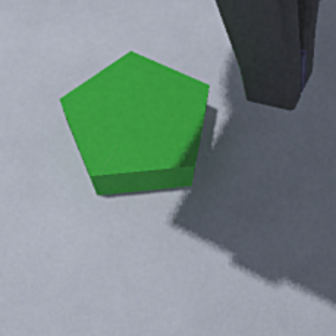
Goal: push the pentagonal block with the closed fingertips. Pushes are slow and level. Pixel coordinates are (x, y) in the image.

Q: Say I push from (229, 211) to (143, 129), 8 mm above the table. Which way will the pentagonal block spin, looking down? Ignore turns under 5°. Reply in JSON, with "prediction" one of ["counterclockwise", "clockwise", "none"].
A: {"prediction": "none"}
